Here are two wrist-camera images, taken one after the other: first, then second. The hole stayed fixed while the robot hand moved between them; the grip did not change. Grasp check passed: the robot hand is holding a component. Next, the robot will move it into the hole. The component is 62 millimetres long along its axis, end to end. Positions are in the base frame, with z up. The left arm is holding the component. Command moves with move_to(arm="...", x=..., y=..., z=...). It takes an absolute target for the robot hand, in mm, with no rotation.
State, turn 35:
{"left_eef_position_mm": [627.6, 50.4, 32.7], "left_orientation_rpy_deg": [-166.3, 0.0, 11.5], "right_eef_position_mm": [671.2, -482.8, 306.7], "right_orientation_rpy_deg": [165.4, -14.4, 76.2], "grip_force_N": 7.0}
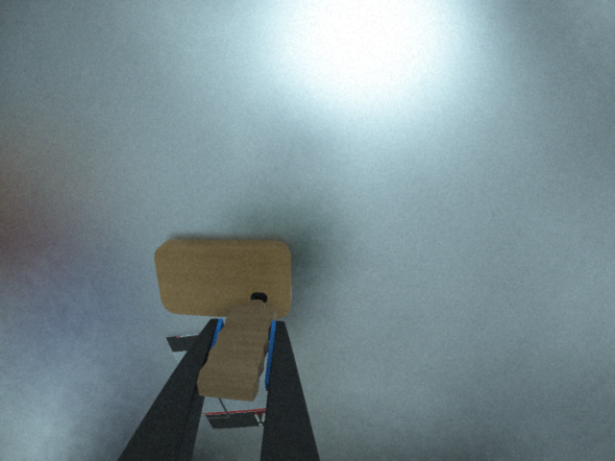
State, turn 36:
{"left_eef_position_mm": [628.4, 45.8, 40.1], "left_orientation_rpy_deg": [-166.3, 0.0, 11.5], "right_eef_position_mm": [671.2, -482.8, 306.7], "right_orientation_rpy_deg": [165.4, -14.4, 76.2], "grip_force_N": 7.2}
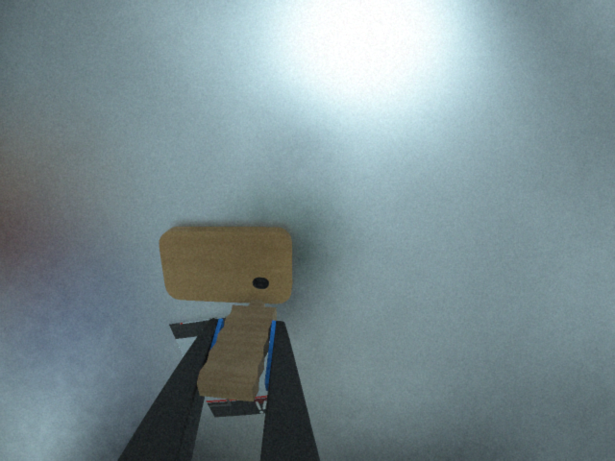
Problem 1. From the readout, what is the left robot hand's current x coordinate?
628.4 mm

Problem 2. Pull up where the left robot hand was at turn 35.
[627.6, 50.4, 32.7]
